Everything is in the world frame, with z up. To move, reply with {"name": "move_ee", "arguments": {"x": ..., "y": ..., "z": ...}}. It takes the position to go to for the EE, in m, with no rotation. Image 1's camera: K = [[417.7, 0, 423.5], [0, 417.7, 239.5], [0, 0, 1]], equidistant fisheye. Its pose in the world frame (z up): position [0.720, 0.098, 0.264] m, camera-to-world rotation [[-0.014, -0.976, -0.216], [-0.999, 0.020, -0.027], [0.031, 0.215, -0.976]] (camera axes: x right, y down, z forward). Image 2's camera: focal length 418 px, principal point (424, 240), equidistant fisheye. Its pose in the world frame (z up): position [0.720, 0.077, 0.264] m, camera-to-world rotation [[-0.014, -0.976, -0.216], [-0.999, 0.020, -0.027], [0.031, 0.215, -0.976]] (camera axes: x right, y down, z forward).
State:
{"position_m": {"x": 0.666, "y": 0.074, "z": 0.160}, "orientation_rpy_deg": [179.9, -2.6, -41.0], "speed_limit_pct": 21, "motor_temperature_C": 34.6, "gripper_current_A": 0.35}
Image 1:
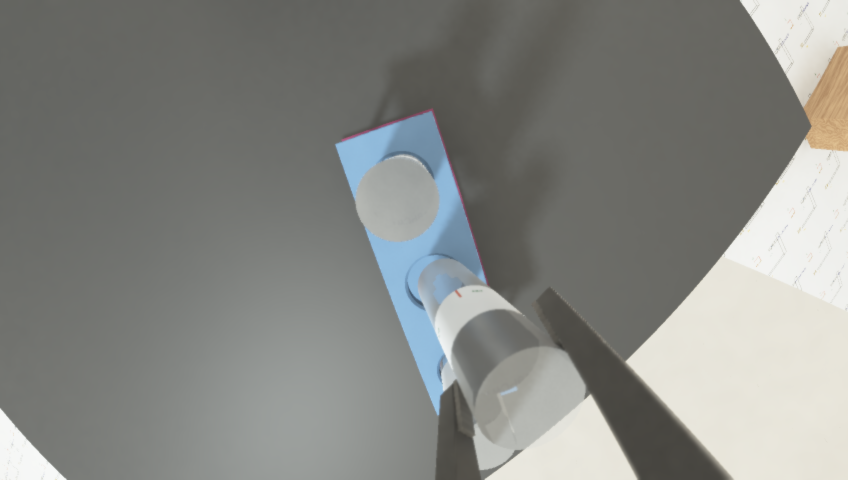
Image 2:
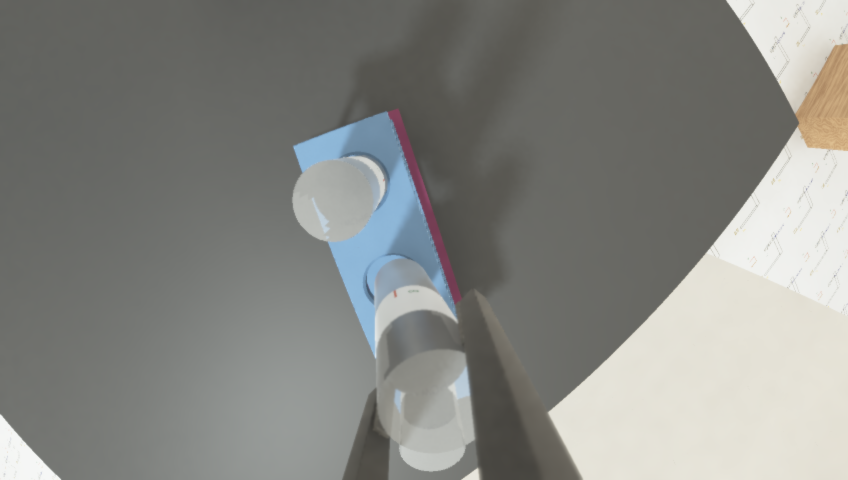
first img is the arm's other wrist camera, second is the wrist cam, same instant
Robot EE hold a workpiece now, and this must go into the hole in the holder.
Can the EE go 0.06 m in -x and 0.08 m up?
{"name": "move_ee", "arguments": {"x": 0.606, "y": 0.074, "z": 0.240}}
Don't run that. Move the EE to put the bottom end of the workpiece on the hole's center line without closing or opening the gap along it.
{"name": "move_ee", "arguments": {"x": 0.666, "y": 0.078, "z": 0.160}}
